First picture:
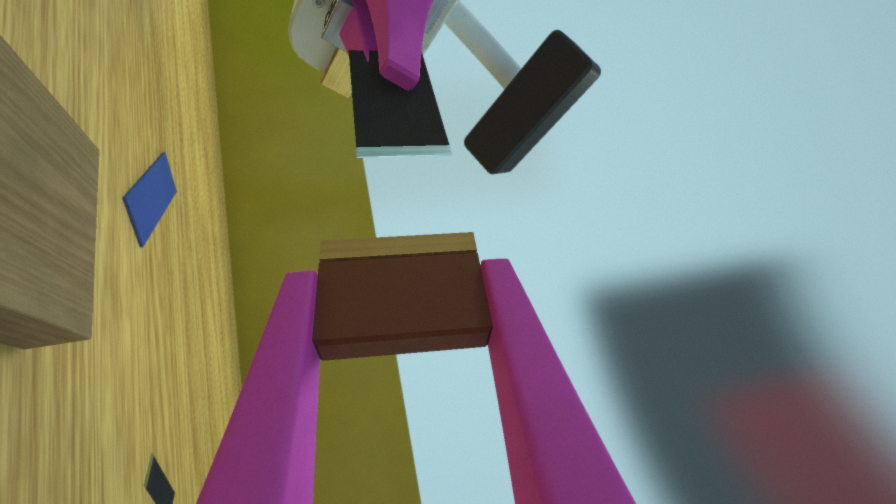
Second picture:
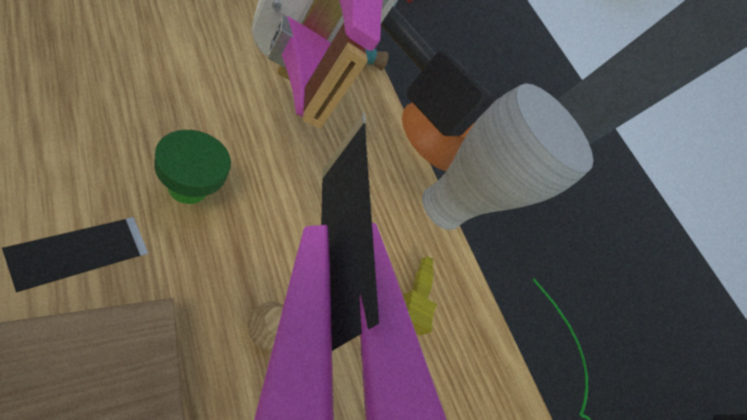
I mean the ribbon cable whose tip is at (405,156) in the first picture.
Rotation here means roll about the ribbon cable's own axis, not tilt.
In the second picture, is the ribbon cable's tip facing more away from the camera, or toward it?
Away
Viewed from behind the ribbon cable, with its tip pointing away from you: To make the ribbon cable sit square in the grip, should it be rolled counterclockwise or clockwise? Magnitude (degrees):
Counterclockwise, 30 deg
